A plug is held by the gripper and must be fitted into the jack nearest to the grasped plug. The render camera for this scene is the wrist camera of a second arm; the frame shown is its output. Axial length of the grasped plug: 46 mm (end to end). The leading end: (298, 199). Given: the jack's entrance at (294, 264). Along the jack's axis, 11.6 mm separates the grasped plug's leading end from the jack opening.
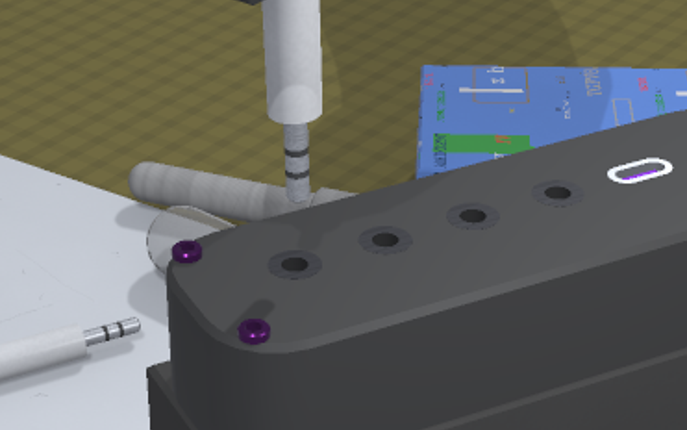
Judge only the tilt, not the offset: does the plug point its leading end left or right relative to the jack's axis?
right
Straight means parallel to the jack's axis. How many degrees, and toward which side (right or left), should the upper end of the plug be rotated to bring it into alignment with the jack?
2° to the right
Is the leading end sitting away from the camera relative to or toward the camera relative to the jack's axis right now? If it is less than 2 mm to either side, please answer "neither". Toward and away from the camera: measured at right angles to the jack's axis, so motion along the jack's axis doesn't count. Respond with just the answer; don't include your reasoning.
neither
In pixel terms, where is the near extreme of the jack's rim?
(294, 272)
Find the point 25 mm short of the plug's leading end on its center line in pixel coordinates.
(292, 38)
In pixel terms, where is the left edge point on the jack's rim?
(281, 264)
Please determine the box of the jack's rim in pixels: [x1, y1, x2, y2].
[281, 257, 308, 272]
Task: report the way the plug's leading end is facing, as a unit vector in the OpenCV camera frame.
[0.08, 0.76, 0.64]
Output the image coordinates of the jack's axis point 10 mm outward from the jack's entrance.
(294, 207)
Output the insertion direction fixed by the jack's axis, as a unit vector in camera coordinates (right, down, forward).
[0.05, 0.75, 0.66]
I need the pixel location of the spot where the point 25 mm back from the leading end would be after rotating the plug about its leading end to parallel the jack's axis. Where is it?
(299, 39)
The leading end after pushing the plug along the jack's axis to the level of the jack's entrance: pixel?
(298, 266)
